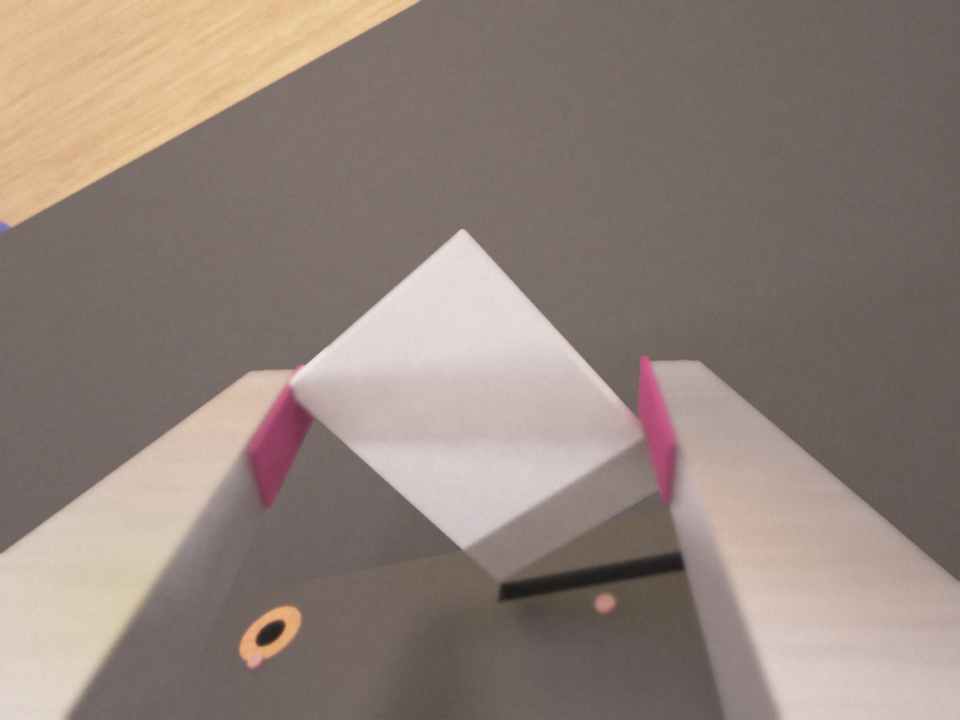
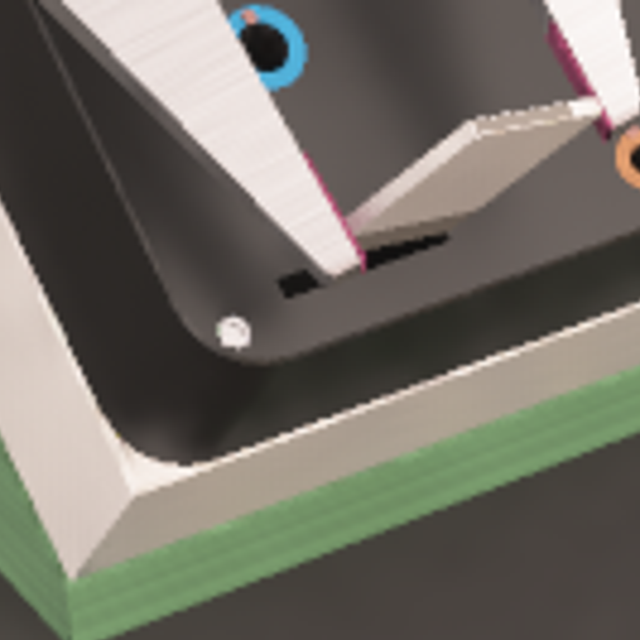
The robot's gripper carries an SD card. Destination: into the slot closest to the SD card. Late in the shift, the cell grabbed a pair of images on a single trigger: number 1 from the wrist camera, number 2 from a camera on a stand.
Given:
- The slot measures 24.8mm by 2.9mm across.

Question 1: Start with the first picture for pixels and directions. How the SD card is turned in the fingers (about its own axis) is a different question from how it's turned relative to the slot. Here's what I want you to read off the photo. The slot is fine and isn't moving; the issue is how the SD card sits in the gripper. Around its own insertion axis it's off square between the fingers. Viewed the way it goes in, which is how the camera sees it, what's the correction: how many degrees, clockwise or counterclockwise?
5 degrees counterclockwise
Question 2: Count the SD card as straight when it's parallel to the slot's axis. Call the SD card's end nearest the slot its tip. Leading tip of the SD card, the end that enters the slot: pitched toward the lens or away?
Toward the lens
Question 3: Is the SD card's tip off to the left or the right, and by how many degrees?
The right, 21°
